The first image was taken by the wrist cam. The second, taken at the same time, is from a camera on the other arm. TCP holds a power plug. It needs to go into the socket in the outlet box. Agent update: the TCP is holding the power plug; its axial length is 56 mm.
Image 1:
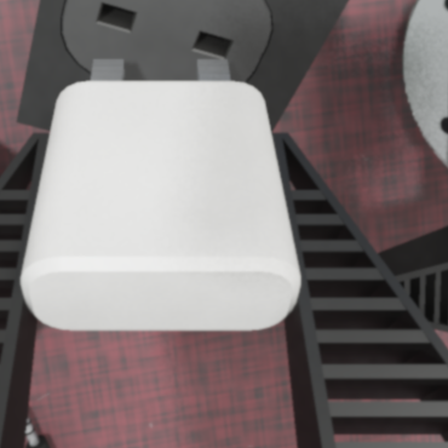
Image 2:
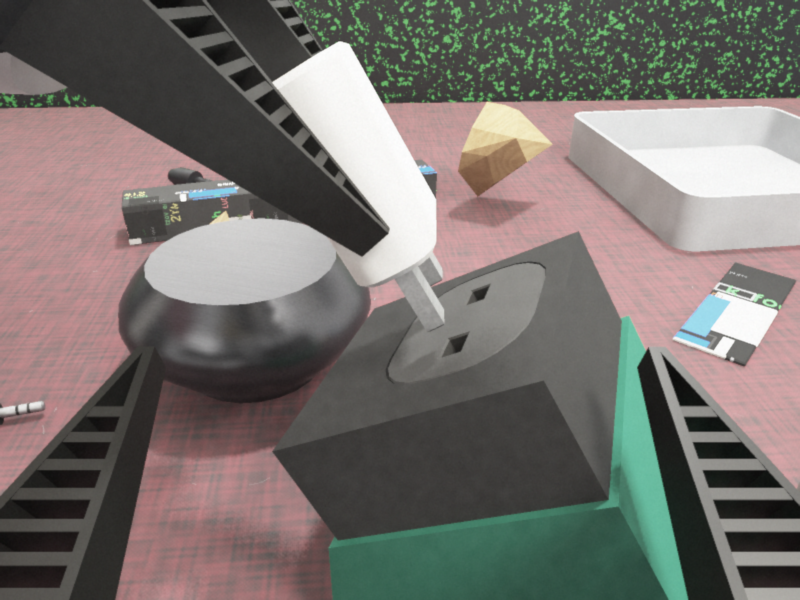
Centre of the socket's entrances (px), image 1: (164, 31)
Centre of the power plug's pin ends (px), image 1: (160, 65)
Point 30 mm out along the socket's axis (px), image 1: (153, 124)
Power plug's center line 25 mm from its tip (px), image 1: (160, 147)
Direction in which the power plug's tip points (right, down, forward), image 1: [0.00, -0.63, 0.77]
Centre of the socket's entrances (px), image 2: (466, 318)
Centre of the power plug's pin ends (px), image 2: (436, 299)
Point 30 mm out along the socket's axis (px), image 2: (400, 202)
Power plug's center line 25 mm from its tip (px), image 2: (379, 204)
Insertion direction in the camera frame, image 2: [0.49, 0.82, 0.30]
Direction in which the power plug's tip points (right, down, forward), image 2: [0.49, 0.79, 0.37]
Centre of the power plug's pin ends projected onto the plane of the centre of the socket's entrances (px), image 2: (451, 324)
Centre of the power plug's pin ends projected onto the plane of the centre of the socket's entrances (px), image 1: (162, 46)
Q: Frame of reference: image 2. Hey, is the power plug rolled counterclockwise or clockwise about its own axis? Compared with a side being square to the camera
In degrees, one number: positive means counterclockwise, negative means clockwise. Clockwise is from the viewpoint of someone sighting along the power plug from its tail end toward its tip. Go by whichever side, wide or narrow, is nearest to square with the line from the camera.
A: -13
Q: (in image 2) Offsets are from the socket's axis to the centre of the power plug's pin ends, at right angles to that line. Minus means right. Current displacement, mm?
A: 3.7 mm
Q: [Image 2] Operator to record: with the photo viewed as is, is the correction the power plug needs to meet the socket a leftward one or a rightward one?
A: Rightward
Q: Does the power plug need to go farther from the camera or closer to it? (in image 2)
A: Closer to the camera, by 1.2 mm.
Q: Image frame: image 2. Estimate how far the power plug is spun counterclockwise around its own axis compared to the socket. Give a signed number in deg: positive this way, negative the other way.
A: 16
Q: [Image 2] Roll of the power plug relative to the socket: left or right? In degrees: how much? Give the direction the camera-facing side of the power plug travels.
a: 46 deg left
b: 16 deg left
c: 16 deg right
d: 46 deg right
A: c
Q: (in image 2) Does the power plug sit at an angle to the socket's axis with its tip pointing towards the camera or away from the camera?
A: Away
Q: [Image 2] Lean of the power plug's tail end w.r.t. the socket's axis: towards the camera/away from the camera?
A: Towards
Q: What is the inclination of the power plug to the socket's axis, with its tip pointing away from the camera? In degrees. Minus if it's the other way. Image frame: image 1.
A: 1
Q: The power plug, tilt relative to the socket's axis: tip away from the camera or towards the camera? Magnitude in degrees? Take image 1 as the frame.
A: 1 deg away
